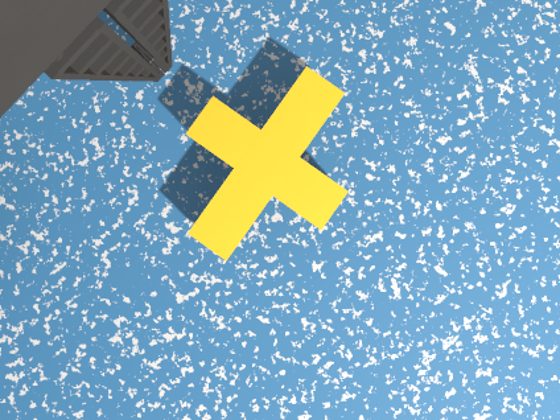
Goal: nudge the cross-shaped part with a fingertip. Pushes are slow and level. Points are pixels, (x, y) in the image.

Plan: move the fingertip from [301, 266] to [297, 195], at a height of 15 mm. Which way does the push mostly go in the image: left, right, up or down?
up

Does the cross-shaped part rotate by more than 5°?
Yes
